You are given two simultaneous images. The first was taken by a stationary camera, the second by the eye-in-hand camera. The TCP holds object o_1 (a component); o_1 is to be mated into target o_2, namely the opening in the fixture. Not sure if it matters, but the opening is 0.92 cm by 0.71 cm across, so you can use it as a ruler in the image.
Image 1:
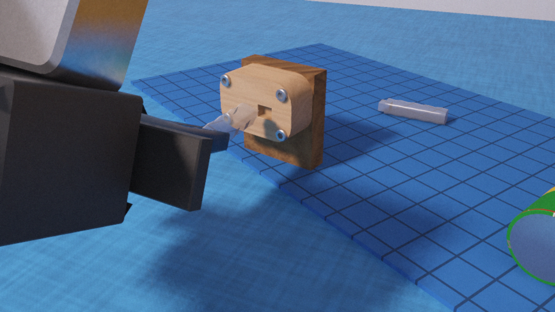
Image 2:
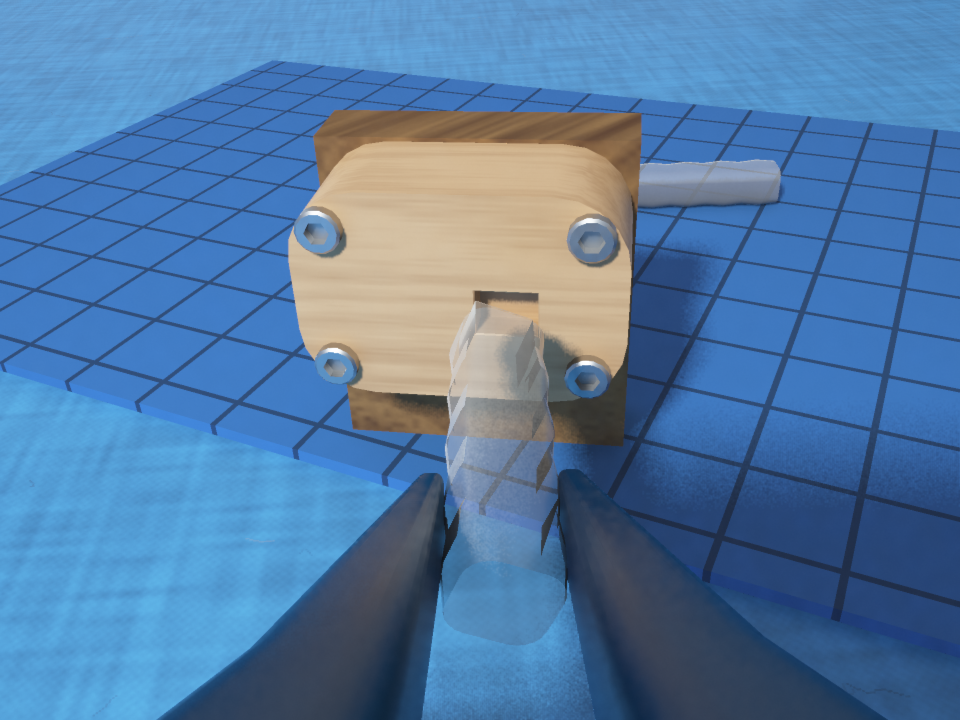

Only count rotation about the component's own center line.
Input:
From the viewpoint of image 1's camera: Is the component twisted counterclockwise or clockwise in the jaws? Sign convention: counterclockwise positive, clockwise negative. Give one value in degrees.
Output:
-23
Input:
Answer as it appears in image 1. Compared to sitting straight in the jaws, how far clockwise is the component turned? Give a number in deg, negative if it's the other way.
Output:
23
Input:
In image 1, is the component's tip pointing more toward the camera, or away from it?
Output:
Away
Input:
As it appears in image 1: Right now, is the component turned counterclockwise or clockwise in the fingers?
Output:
Clockwise
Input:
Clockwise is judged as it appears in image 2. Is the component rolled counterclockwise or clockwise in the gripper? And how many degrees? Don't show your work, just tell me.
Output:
Clockwise, 23 degrees
